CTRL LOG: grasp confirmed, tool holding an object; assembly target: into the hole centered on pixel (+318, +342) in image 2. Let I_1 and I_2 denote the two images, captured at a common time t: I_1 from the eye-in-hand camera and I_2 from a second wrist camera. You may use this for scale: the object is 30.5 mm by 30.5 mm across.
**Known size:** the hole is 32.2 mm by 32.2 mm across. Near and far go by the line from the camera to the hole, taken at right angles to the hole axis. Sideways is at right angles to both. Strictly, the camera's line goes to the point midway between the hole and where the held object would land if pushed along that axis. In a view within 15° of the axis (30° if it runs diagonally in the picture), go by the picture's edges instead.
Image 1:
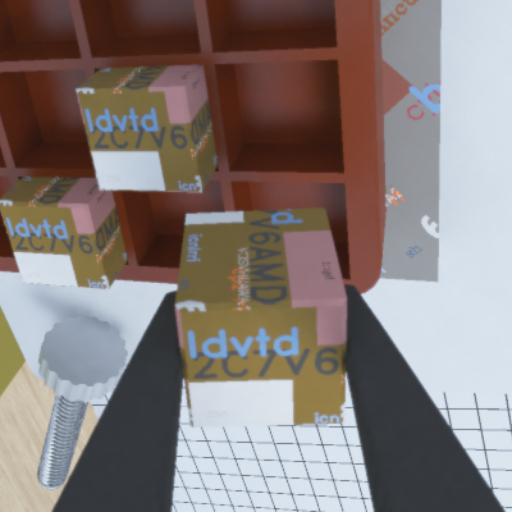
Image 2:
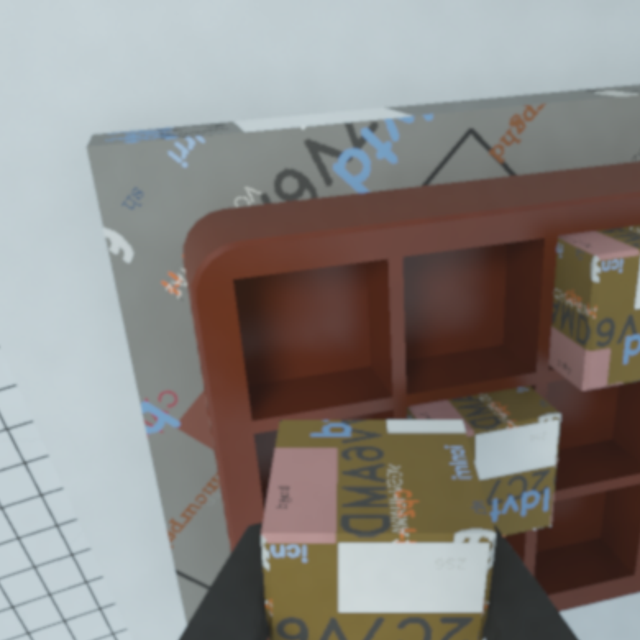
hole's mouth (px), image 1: (291, 230)
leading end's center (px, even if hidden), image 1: (258, 265)
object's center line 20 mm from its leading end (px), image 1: (261, 324)
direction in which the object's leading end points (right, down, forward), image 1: [0.04, -0.42, 0.91]
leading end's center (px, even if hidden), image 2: (369, 492)
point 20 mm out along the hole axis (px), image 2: (340, 380)
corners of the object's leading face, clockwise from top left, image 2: (285, 422), (455, 422), (445, 556), (291, 556)
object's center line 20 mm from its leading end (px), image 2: (373, 567)
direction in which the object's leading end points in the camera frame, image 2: [0.00, -0.45, 0.89]
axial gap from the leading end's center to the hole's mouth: 36 mm
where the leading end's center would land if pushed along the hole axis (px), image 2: (324, 403)
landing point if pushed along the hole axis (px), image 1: (286, 186)
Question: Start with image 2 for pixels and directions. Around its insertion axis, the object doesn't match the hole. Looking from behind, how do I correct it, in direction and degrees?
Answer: Counter-clockwise by 3°
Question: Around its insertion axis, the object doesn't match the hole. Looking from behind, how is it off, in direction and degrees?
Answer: Clockwise by 3°
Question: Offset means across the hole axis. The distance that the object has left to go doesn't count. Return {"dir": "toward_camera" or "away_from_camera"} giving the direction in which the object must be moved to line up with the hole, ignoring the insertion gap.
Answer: {"dir": "toward_camera"}
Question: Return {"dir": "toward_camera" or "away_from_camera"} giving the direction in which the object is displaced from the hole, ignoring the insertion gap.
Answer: {"dir": "away_from_camera"}
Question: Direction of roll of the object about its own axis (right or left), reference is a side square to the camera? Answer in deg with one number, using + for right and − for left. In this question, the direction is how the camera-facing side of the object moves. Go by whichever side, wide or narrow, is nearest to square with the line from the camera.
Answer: 3
